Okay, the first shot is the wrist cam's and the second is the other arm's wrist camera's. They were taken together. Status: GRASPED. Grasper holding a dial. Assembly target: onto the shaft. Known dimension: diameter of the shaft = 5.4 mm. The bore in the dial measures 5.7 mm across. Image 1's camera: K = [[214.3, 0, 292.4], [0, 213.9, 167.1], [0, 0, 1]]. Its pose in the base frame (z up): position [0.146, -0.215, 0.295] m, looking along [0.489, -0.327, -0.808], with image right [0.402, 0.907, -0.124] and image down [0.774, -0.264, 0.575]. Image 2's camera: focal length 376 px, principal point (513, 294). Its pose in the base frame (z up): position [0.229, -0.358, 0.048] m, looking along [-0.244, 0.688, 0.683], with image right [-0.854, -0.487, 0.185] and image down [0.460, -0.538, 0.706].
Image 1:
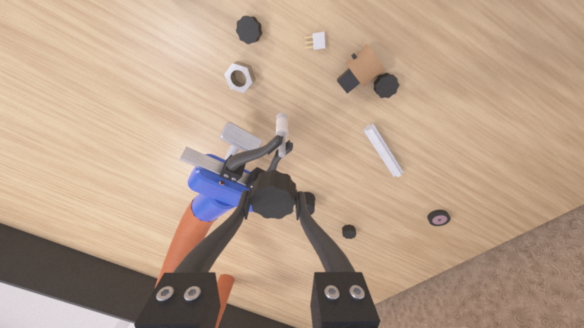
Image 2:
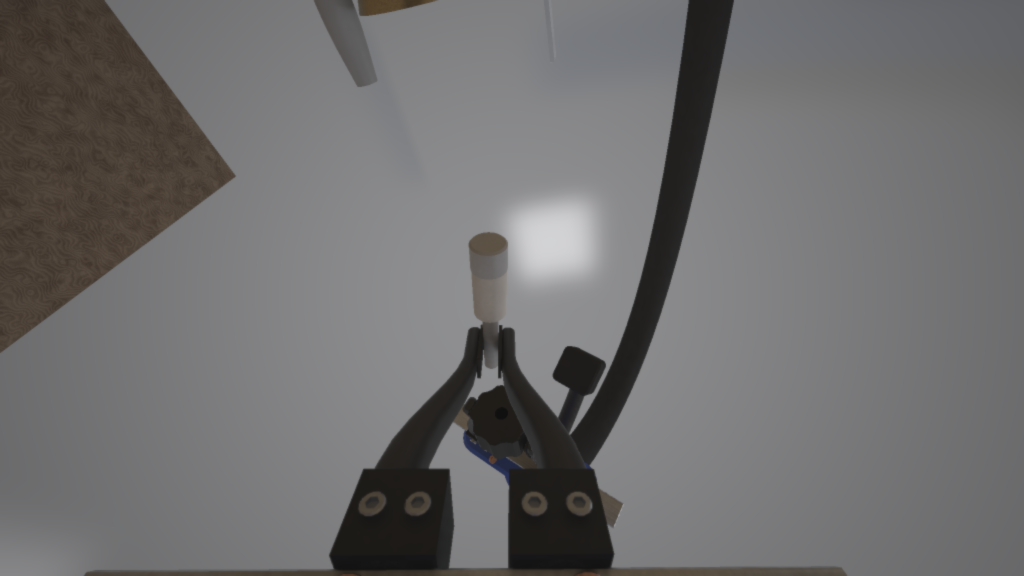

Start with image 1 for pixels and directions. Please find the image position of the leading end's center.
(274, 186)
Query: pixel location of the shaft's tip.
(282, 155)
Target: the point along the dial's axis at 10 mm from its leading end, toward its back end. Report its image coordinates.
(273, 197)
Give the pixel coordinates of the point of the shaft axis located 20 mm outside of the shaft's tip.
(282, 174)
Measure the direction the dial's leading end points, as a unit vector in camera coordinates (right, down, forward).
[0.04, -0.59, 0.81]
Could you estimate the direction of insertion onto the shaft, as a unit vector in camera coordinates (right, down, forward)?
[-0.04, -0.68, 0.73]
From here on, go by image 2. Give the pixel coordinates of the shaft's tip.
(491, 364)
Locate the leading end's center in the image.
(501, 413)
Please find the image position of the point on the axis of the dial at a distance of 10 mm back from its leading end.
(504, 423)
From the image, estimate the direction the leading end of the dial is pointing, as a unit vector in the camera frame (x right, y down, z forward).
[-0.11, -0.69, -0.72]
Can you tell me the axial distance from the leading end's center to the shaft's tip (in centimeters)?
3.12
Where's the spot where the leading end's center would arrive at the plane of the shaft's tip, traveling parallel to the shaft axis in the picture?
(501, 369)
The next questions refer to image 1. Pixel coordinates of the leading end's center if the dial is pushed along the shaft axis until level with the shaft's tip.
(275, 155)
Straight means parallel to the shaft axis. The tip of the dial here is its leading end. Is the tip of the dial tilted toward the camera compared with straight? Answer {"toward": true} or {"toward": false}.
{"toward": false}
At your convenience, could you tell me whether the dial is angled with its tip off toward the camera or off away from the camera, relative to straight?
Away
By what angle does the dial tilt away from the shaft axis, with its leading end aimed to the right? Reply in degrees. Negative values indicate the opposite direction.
5
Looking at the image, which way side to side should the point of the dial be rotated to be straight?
Left
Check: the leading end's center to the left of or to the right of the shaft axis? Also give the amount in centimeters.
0.45 cm left
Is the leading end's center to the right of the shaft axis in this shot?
no
